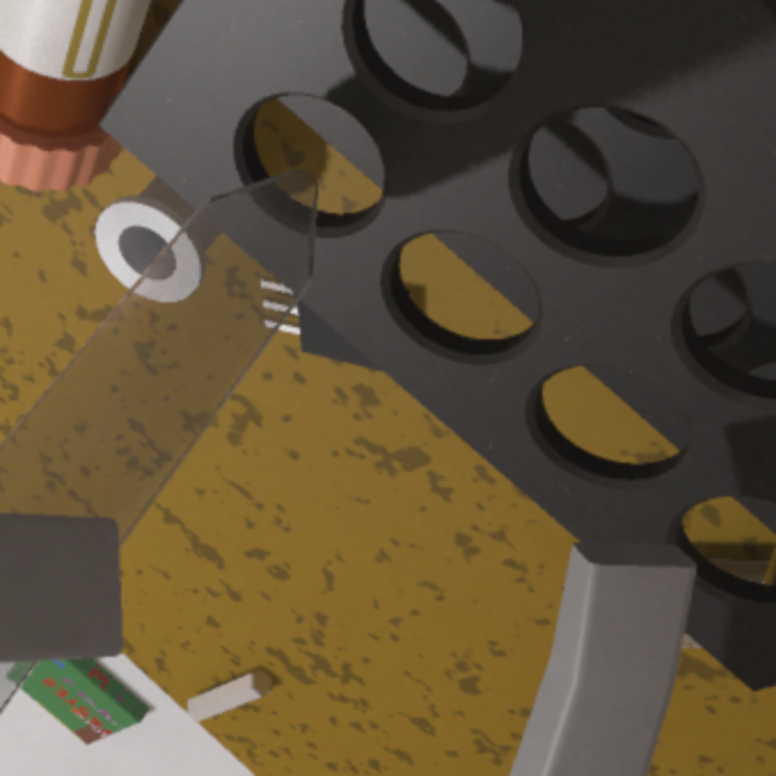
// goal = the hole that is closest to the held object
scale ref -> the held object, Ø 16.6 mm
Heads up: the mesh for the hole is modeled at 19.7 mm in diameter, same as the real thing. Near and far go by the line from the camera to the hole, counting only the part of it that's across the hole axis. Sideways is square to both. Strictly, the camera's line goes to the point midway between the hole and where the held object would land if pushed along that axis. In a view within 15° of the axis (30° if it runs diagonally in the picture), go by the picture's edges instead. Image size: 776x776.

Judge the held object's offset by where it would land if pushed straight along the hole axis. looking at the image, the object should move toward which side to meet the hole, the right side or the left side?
the left side
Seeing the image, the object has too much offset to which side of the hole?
The right
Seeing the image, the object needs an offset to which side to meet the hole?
The left
